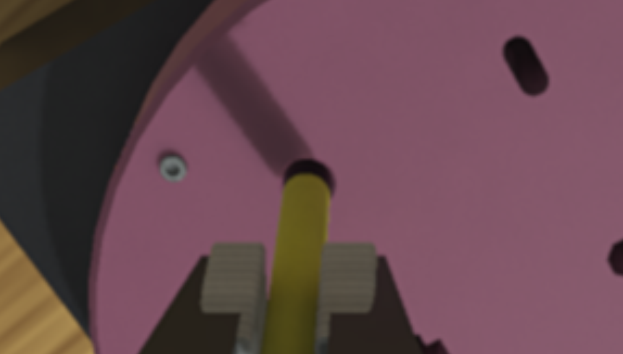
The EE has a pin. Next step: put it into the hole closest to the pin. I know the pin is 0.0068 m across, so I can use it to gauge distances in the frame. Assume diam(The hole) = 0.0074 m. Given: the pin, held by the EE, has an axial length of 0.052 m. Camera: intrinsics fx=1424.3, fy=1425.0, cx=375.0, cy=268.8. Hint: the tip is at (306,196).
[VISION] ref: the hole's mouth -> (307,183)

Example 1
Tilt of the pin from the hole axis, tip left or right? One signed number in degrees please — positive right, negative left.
-0.2
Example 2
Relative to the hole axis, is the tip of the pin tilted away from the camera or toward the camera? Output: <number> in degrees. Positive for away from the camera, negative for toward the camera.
-0.1
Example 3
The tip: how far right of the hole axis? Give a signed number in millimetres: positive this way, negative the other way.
0.0
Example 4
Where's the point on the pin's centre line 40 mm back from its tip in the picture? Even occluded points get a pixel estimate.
(292,331)
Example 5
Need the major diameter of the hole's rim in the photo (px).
51 px
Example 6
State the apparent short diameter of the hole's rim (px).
47 px
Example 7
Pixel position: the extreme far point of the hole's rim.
(304,206)
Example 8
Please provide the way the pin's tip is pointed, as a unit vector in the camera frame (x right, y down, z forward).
[0.00, -0.45, 0.90]
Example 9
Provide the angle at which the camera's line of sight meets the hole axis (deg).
23.0°
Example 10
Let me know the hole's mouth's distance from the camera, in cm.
20.9 cm
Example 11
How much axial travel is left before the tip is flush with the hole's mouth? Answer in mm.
4.9 mm
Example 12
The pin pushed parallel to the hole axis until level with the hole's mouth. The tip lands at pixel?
(307,183)
